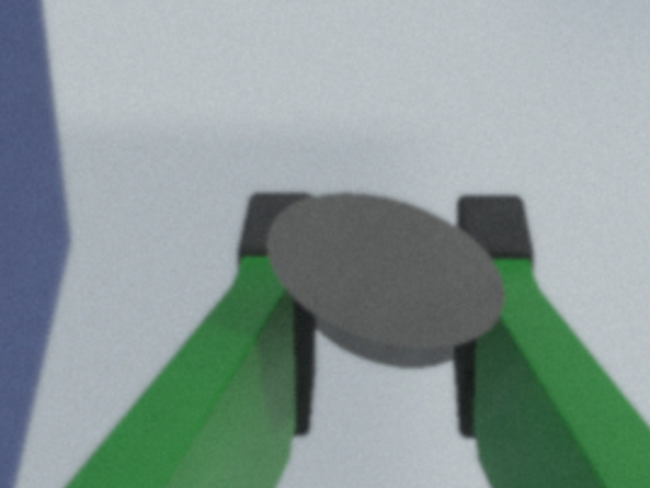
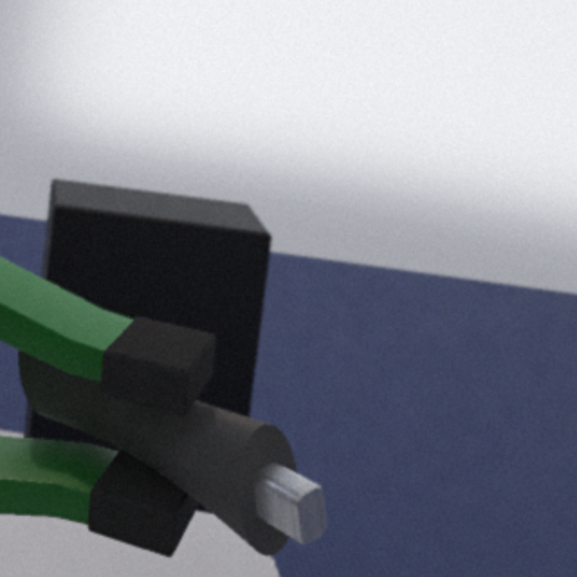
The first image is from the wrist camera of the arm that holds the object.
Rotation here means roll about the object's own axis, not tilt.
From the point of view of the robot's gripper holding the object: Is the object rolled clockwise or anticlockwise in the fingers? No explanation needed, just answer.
Clockwise

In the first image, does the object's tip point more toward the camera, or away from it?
Away

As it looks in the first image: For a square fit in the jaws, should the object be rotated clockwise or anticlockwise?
Anticlockwise
